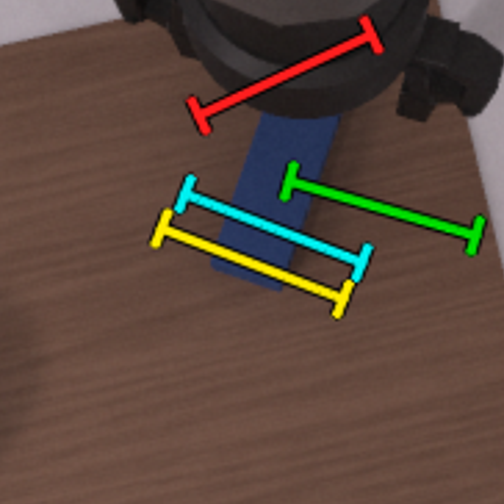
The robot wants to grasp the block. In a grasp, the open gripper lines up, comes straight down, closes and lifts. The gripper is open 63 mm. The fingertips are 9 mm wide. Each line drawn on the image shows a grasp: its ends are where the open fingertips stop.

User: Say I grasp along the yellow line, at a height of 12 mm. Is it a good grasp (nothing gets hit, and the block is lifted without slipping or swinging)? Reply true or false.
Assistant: true
